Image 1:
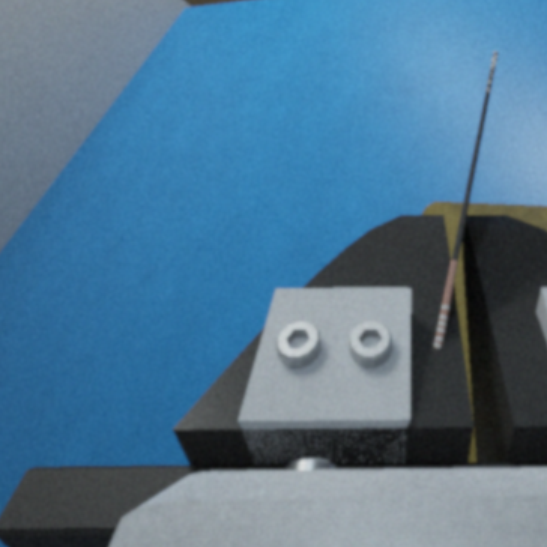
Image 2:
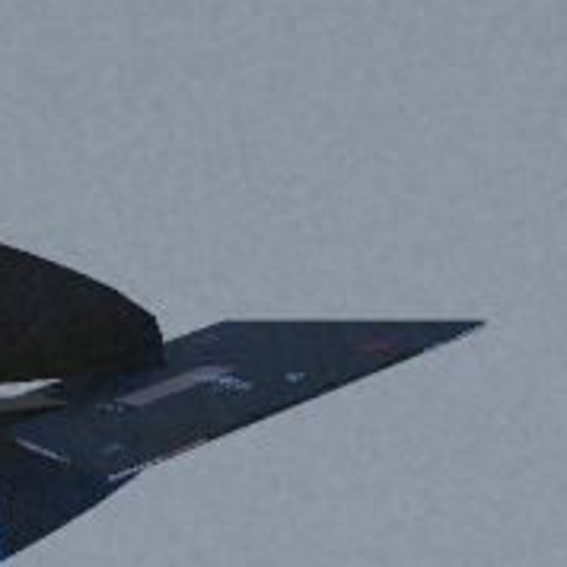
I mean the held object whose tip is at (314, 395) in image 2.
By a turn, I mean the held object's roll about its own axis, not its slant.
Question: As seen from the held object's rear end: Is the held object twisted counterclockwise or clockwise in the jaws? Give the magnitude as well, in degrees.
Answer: clockwise, 14°
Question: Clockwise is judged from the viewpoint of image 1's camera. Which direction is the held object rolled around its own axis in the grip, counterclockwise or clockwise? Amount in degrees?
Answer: clockwise, 14°
